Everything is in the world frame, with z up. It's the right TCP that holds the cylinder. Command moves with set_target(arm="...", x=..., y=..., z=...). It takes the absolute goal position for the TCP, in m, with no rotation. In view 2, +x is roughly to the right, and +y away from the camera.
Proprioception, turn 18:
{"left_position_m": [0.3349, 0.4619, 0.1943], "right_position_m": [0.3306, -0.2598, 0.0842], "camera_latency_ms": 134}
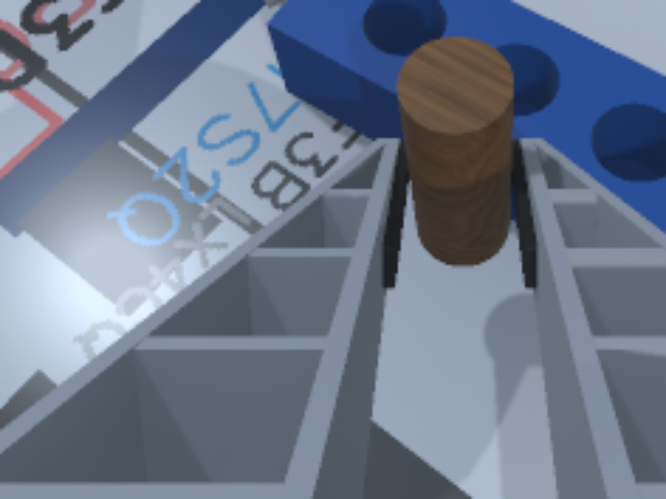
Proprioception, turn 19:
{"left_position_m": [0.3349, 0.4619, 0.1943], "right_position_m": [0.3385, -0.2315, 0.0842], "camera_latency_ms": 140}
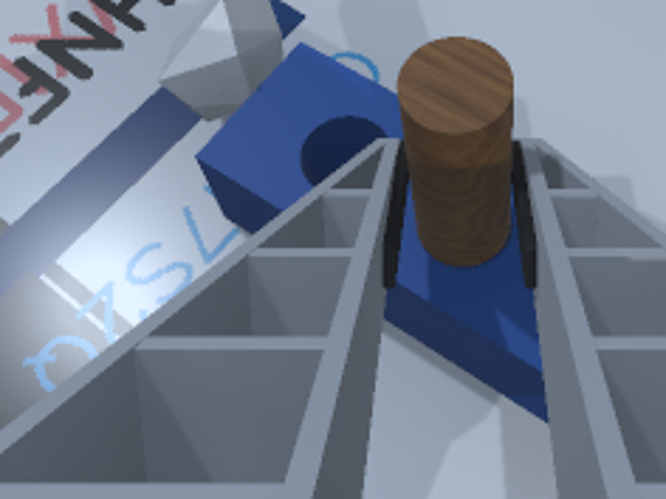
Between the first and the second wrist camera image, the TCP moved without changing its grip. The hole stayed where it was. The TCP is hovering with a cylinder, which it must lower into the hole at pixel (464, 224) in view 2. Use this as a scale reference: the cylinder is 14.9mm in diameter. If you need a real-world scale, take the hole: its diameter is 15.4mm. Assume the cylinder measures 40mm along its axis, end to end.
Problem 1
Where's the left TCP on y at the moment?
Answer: 0.4619 m
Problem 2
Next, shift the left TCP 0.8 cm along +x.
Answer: set_target(arm="left", x=0.3429, y=0.4619, z=0.1943)
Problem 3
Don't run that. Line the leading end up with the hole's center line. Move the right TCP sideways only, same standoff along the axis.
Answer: set_target(arm="right", x=0.3388, y=-0.2315, z=0.0842)
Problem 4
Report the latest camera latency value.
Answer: 140 ms
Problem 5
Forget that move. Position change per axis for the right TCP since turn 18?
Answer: [0.0079, 0.0283, 0.0000]
